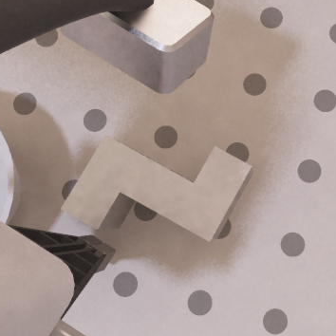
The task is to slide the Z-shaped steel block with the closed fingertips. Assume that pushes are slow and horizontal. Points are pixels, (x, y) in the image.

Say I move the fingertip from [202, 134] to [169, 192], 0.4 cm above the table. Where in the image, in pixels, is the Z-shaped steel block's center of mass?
[164, 189]

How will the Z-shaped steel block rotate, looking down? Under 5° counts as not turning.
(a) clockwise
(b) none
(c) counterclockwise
b
